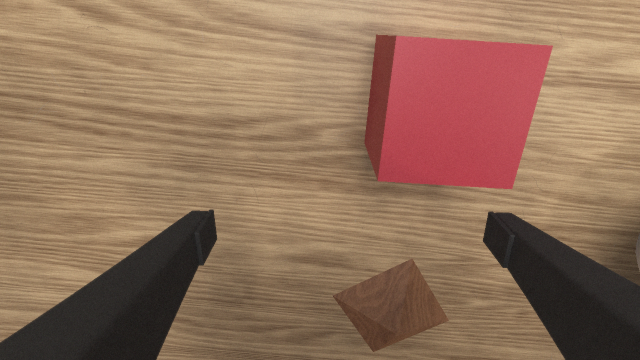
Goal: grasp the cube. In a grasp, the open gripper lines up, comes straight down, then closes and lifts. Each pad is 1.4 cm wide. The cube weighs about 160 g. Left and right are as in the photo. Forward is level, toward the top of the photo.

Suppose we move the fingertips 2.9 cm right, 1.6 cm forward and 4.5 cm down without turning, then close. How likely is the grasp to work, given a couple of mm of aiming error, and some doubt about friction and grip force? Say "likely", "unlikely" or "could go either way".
likely

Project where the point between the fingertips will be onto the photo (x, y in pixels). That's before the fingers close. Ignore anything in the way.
(402, 153)

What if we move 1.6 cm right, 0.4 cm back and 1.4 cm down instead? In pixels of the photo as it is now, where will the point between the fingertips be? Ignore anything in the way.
(383, 217)

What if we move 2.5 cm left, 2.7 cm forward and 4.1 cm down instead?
(294, 133)

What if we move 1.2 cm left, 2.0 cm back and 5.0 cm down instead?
(322, 212)

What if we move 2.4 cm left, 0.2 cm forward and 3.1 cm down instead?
(295, 189)

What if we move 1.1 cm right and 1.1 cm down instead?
(372, 212)

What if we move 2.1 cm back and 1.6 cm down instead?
(346, 248)

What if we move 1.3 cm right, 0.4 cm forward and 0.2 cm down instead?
(381, 214)
